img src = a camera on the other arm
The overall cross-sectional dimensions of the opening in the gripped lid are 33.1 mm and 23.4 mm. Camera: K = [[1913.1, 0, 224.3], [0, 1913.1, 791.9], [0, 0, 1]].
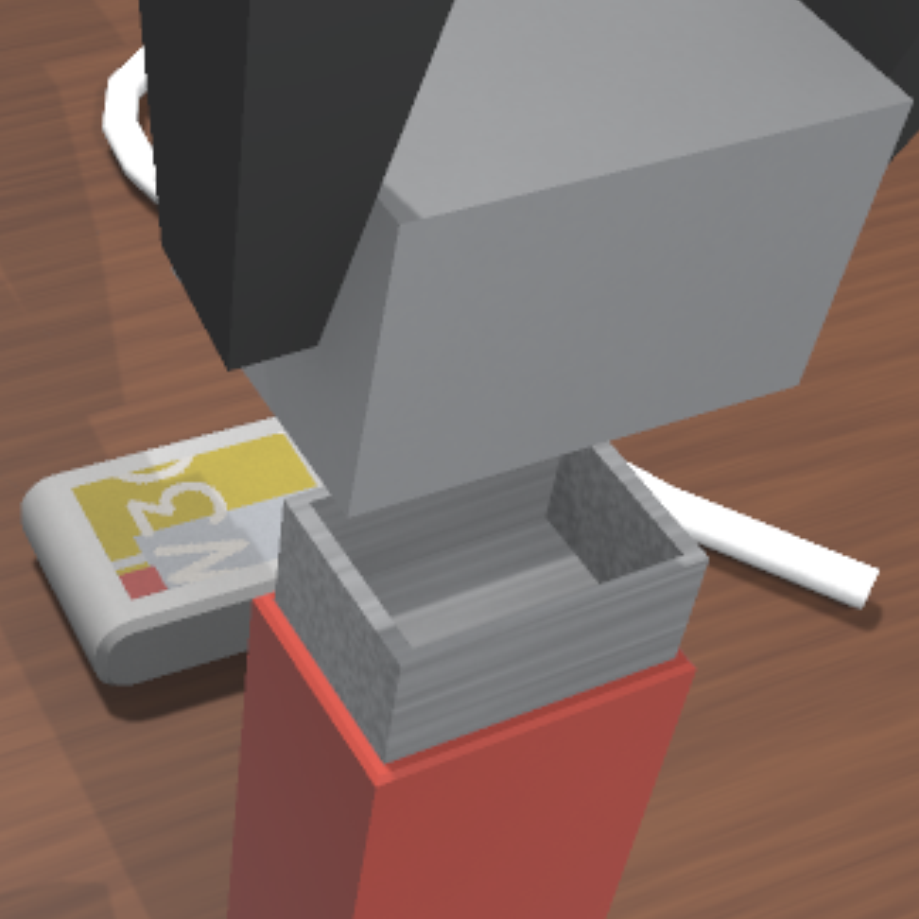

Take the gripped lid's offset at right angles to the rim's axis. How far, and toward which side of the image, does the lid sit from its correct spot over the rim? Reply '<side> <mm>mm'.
left 4.2mm
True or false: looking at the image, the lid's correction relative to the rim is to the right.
True
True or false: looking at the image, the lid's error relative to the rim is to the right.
False
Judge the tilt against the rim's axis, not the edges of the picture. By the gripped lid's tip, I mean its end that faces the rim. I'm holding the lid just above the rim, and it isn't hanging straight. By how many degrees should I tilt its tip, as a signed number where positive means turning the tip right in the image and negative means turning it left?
2°
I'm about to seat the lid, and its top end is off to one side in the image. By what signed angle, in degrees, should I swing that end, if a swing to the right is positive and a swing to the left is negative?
-2°
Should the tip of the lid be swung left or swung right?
It should be swung right.
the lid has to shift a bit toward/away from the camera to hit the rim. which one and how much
away, 11.4 mm
